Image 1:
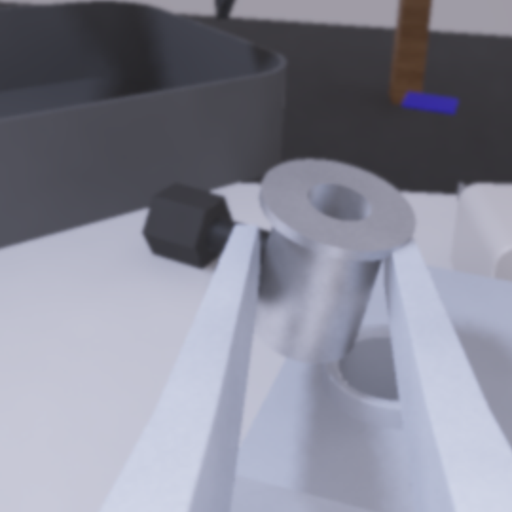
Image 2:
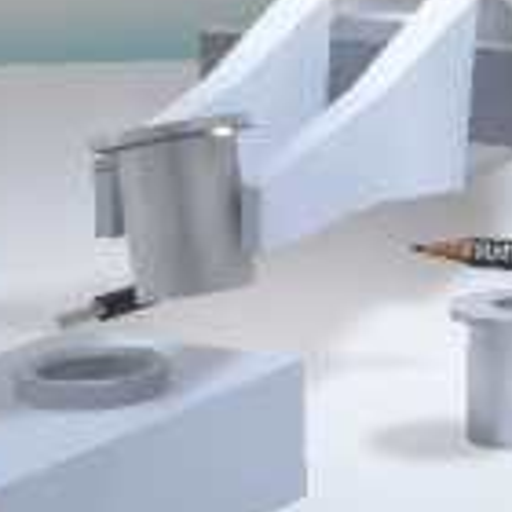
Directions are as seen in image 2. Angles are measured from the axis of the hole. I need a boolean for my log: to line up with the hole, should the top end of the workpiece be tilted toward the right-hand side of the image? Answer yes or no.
yes
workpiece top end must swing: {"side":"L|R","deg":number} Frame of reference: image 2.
{"side":"R","deg":6}
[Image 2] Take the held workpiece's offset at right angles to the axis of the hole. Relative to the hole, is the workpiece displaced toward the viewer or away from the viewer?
Toward the viewer
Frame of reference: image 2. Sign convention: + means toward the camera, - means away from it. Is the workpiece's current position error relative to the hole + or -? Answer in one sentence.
The error is +.
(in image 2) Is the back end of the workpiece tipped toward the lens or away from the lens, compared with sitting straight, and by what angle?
Away from the lens, 10°
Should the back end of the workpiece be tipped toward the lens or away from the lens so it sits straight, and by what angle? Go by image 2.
Toward the lens, 10°
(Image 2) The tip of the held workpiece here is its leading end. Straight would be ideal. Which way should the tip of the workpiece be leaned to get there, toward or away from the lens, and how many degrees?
Away from the lens, 10°
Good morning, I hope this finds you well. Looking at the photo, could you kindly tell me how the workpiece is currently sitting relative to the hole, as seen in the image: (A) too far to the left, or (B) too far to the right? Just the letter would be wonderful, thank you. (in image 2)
B
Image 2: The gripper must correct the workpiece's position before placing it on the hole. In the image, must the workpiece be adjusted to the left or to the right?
To the left
